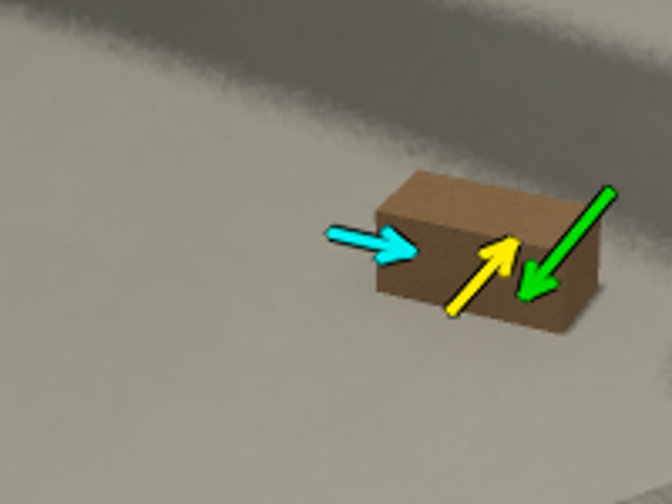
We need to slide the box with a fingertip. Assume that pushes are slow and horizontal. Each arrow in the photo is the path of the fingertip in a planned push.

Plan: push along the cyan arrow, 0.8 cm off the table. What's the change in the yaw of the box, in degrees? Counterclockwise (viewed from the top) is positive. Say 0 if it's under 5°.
0
